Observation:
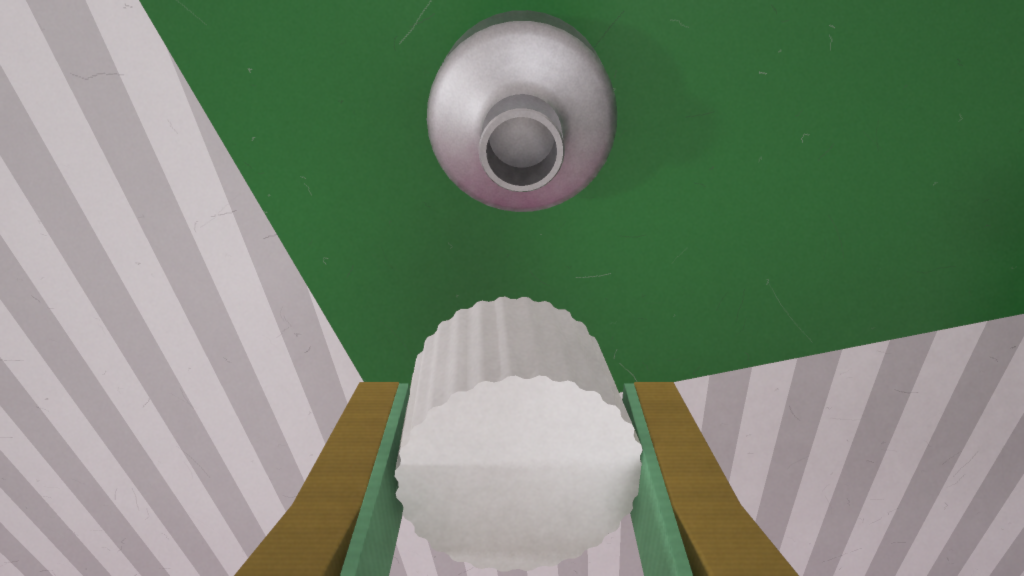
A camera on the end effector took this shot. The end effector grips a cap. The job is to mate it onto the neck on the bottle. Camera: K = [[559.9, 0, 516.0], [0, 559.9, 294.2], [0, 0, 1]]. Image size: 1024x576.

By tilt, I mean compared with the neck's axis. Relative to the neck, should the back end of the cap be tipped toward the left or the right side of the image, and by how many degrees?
Toward the left side, 5 degrees
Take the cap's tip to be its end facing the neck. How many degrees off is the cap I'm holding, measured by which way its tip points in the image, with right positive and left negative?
-5°
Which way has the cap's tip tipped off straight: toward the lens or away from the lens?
Away from the lens, by 10°.
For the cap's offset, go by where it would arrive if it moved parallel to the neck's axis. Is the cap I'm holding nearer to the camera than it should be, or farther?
It's farther than it should be.
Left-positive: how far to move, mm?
-1.3 mm
